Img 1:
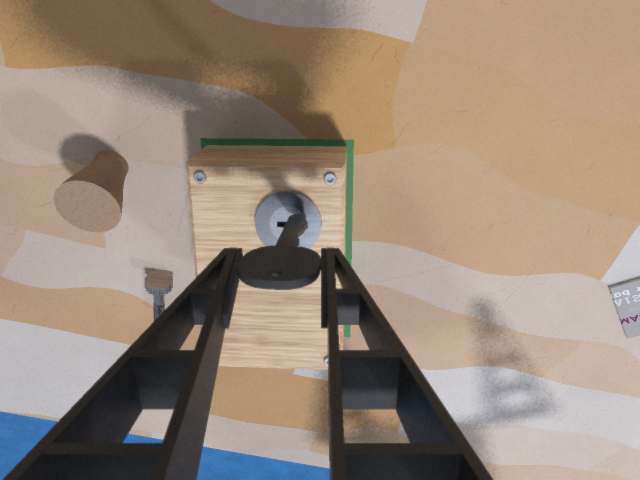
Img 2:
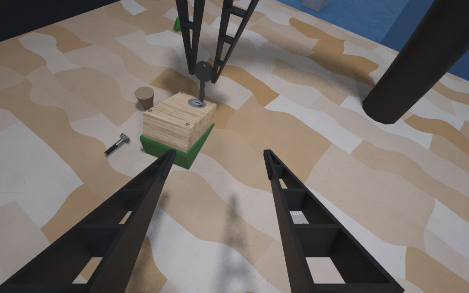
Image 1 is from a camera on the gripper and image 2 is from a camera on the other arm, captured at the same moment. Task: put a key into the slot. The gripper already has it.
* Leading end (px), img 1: (301, 215)
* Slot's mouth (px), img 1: (288, 224)
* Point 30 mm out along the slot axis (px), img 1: (278, 252)
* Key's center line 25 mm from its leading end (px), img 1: (290, 242)
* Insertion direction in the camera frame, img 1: [0.06, -0.34, 0.94]
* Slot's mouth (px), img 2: (197, 102)
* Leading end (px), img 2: (202, 102)
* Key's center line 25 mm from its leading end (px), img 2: (203, 84)
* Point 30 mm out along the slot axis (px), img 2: (200, 81)
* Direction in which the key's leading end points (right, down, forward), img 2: [-0.15, 0.79, 0.59]
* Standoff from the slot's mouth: 1 mm
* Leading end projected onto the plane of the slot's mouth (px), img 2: (201, 102)
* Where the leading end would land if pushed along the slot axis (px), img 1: (301, 214)
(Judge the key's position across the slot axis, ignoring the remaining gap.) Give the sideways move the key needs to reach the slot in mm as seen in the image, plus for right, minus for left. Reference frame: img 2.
-6 mm
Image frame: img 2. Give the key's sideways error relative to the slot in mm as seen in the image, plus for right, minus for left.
+6 mm
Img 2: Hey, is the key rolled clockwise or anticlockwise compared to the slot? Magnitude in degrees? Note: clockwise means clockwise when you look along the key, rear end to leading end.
0.0°
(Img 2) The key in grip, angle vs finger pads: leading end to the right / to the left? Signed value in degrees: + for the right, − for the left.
7.1
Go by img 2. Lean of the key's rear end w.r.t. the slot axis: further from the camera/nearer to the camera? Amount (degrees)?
2.2° nearer
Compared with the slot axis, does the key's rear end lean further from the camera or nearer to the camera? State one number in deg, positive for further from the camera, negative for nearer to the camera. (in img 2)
-2.2
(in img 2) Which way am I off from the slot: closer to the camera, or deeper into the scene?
Deeper into the scene.
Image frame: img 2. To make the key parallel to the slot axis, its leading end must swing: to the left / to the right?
Left
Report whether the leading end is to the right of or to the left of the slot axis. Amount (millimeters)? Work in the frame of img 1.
4 mm right
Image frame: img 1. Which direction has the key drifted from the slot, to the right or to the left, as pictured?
It has drifted to the right.
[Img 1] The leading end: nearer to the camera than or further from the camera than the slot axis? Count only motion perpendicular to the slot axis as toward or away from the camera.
Nearer
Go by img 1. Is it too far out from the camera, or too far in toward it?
Too far in toward the camera, 5 mm.
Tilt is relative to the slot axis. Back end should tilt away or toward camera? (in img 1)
toward
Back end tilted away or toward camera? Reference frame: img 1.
away
